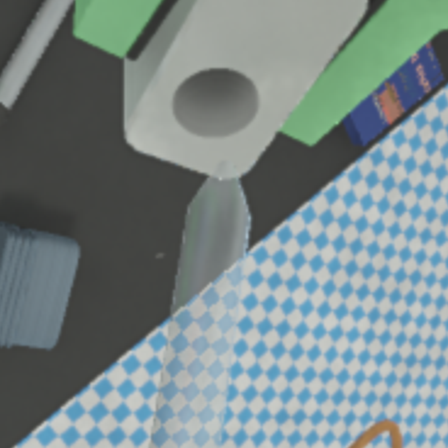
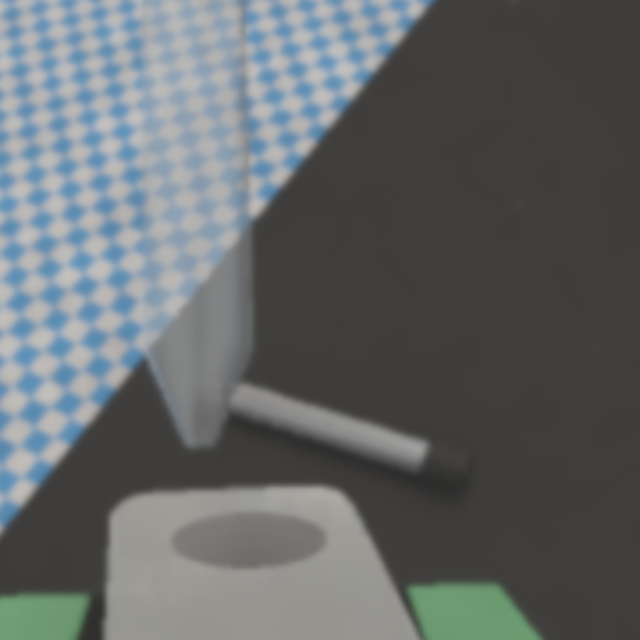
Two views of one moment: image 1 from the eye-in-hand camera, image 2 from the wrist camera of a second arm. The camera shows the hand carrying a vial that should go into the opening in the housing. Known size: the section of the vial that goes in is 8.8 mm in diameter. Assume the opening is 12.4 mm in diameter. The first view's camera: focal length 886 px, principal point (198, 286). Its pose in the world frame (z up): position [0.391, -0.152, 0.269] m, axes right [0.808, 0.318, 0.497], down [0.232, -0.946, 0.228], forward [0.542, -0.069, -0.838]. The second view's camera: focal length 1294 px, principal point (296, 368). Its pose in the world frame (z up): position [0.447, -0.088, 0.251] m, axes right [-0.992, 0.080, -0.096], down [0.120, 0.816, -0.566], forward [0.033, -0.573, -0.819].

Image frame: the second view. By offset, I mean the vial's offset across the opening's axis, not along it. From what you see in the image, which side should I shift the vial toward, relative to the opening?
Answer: The right
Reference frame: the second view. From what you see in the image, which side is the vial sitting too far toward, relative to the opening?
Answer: The left
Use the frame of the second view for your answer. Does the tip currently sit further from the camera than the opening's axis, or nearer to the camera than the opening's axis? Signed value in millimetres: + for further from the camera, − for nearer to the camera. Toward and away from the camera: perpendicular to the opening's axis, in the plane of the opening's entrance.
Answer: 4
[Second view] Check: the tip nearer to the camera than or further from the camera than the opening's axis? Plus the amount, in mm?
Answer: further, 4 mm
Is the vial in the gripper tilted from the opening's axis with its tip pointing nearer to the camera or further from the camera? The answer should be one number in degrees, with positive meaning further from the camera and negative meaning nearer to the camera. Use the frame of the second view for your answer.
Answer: -22
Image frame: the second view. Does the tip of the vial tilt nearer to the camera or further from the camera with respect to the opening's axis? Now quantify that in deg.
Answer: nearer, 22°
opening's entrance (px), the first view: (215, 104)
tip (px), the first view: (226, 164)
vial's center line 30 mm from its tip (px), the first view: (196, 367)
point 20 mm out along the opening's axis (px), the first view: (227, 204)
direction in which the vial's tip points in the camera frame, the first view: [0.14, -0.93, 0.35]
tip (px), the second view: (200, 446)
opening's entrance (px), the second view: (249, 538)
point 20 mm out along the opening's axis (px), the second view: (245, 288)
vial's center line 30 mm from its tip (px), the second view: (195, 92)
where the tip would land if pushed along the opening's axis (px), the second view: (202, 521)
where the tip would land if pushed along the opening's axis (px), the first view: (222, 134)
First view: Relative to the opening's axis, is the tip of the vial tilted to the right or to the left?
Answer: right
